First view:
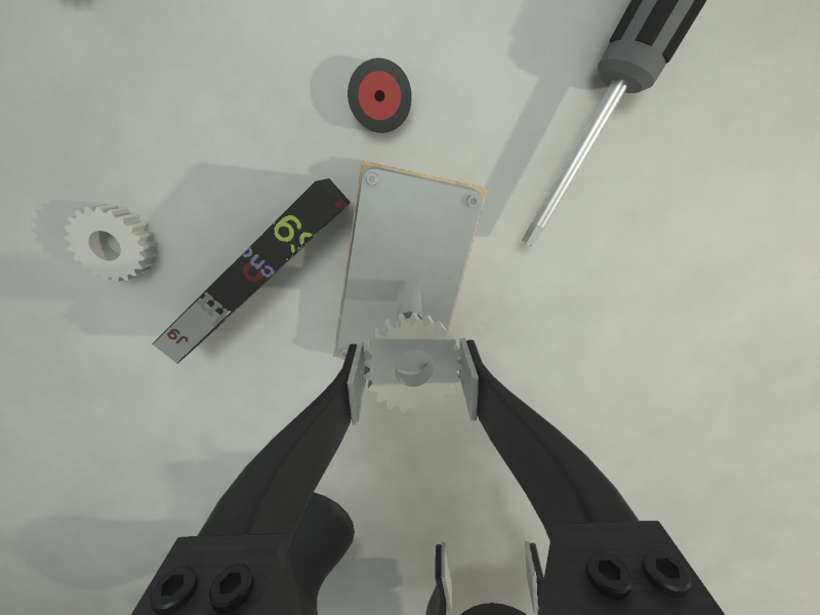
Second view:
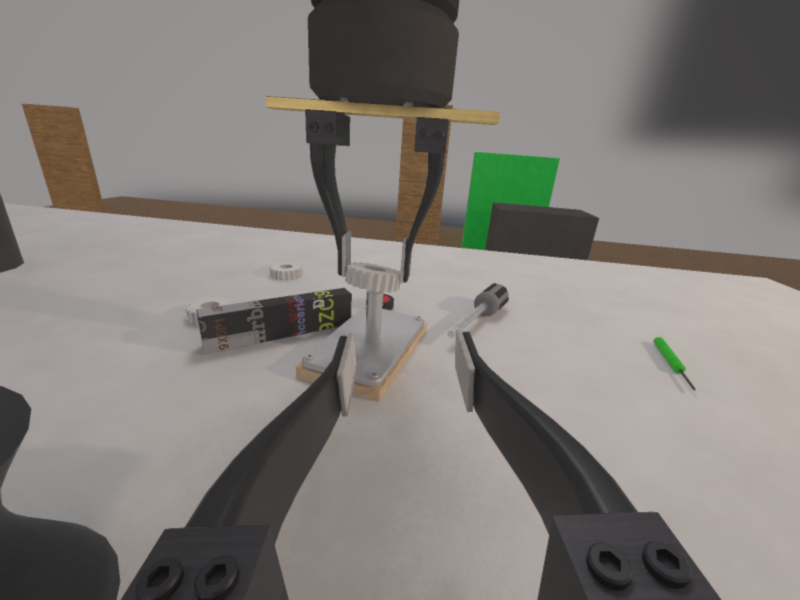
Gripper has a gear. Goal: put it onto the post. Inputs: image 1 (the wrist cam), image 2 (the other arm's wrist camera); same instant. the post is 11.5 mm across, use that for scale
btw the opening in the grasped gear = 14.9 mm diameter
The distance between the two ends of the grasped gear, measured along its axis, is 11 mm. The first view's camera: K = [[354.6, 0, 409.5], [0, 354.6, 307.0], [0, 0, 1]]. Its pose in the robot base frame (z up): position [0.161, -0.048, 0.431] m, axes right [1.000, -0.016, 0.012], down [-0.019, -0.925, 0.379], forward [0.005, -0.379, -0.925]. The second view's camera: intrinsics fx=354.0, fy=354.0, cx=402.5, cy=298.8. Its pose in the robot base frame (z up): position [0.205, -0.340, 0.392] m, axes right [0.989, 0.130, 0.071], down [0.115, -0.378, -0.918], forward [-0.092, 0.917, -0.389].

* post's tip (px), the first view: (409, 324)
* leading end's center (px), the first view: (410, 357)
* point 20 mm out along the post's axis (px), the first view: (410, 347)
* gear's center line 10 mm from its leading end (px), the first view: (413, 367)
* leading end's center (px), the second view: (372, 284)
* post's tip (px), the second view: (374, 291)
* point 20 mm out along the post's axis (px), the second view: (376, 264)
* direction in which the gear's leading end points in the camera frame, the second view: [-0.19, 0.95, 0.24]
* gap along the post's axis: 0.9 cm
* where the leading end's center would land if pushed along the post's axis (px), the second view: (371, 296)
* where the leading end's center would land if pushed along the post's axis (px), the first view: (410, 347)
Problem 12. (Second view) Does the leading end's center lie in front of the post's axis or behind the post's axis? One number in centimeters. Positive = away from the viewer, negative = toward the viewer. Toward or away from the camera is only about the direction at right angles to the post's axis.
-1.0
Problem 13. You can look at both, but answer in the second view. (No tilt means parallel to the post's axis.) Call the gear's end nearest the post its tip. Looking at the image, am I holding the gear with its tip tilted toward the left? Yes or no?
Yes
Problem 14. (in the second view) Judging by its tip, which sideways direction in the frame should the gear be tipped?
Right
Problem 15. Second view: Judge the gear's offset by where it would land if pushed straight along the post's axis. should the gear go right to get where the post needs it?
yes
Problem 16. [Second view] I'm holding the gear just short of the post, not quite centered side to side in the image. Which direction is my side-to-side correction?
Rightward.
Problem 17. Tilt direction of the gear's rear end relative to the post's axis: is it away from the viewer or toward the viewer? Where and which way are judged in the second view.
away
